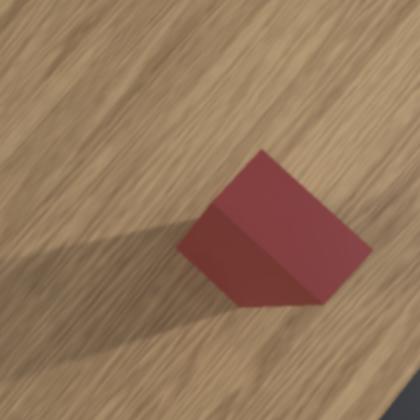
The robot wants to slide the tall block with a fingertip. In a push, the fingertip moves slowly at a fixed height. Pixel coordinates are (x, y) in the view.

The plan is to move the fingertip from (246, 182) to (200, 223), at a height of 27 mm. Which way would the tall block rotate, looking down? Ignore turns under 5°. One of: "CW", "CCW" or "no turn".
CCW
